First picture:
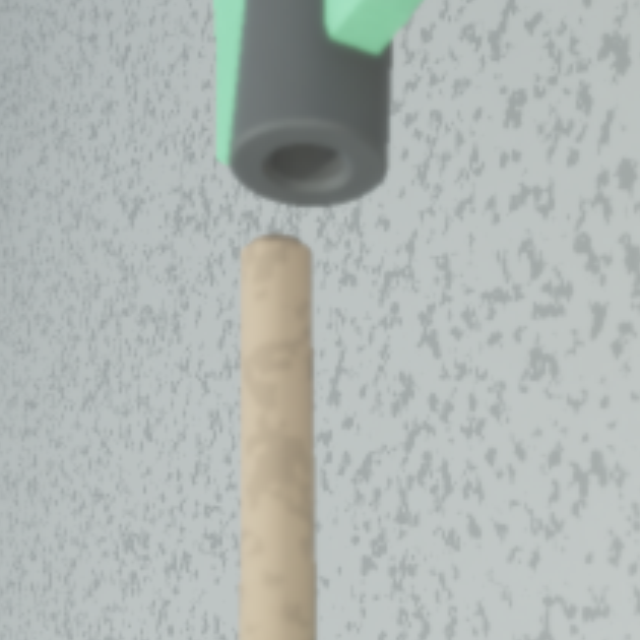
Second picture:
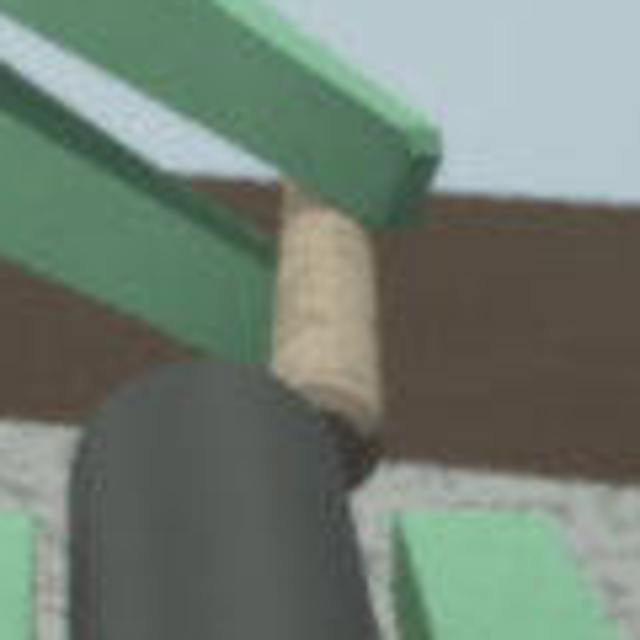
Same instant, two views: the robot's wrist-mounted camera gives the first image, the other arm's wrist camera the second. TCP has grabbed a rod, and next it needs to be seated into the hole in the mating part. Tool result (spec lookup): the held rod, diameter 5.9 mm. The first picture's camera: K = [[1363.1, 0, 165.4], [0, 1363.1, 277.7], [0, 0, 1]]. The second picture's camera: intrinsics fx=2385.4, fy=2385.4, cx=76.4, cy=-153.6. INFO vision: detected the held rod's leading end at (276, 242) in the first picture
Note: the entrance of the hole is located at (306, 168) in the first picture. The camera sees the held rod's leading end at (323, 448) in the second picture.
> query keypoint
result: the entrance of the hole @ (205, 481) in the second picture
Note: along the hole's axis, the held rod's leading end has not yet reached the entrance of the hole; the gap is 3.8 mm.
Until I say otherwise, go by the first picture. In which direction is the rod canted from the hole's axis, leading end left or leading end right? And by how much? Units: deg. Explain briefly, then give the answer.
Leading end at (276, 242)
30 mm back along its center line: (278, 608)
If it were straight, that would be at (246, 595)
The difference has a component of 32.3 px right
At about 13.33 px/mm, that's 32.3 / 13.33 = 2.4 mm
Its rear end leans asin(2.4 / 30) = 5° that way, so its leading end points left
Answer: 5° left
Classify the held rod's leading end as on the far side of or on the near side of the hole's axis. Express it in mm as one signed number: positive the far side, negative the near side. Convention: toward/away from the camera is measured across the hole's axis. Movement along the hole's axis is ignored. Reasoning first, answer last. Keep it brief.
The first picture: leading end at (276, 242), hole at (306, 168)
The second picture: leading end at (323, 448), hole at (205, 481)
Let g be the gap along the axis, d the offset away from the first picture's camera, and s the offset to the right in the first picture
s ≈ -2.0 mm
In the first picture it looks 6.3 mm out along the axis: 0.84 g + 0.54 d + 0.01 s = 6.3
In the second picture it looks 6.0 mm across the axis (right is positive): 0.87 d - 0.5 s = 6.0
Solving: g = 3.8 mm, d = 5.7 mm
Answer: 5.7
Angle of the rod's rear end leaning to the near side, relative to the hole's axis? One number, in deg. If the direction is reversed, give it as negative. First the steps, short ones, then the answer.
If it were straight, the rod would be seen about 61° from end-on
It's seen about 70° from end-on
Its rear end leans 70 - 61 = 9° to the far side, so its leading end points to the near side
Answer: -9
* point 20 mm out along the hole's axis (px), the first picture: (290, 394)
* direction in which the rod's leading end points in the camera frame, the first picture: [0.02, -0.95, 0.32]
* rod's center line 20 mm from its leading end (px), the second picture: (325, 323)
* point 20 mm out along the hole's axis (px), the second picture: (185, 300)
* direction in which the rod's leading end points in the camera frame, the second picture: [-0.11, 0.11, -0.99]
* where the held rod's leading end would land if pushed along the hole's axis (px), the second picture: (331, 488)
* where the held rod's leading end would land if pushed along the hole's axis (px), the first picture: (279, 202)
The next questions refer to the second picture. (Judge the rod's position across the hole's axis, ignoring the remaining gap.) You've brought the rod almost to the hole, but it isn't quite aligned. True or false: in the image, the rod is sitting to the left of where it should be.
False
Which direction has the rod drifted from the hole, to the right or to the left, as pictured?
It has drifted to the right.
